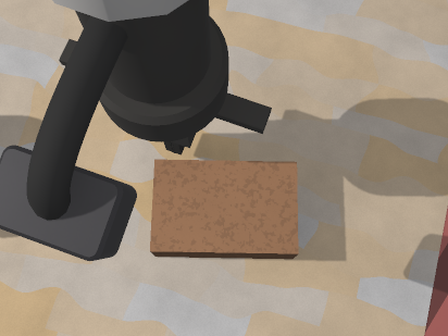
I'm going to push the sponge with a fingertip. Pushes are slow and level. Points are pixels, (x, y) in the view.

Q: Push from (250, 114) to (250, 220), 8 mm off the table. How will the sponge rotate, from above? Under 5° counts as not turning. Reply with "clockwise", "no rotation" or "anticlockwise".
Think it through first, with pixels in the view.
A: In the view, it goes mostly down.
The center of mass is at (224, 210).
The push's line passes right of the center of mass.
Pushing down, right of the center of mass, turns it clockwise.
Answer: clockwise
